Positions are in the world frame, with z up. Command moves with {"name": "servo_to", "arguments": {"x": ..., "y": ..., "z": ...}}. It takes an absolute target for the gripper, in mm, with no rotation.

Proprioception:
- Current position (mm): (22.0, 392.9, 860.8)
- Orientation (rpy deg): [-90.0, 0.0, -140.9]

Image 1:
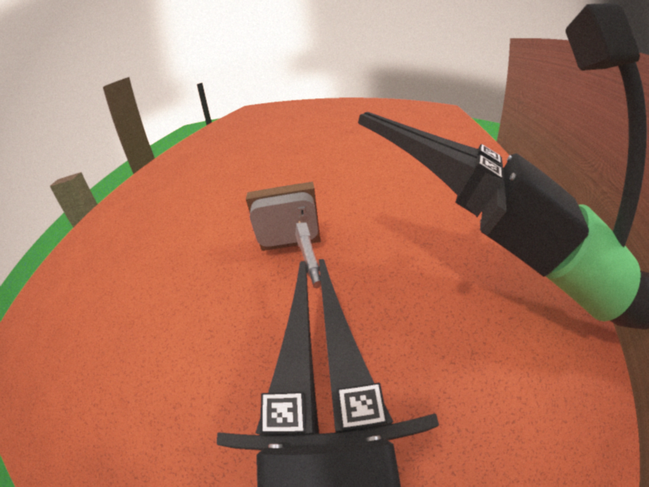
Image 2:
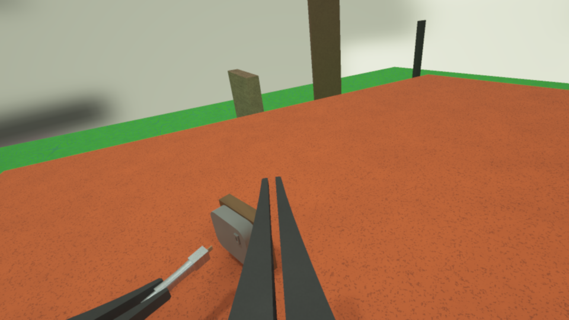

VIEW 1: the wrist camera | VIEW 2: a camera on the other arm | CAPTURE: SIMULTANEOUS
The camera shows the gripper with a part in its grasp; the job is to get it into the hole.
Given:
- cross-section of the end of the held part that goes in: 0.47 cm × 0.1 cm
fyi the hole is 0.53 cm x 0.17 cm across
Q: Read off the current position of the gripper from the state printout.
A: (22.0, 392.9, 860.8)

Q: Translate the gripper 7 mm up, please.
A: {"name": "servo_to", "arguments": {"x": 22.0, "y": 392.9, "z": 867.8}}

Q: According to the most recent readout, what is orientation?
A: [-90.0, 0.0, -140.9]
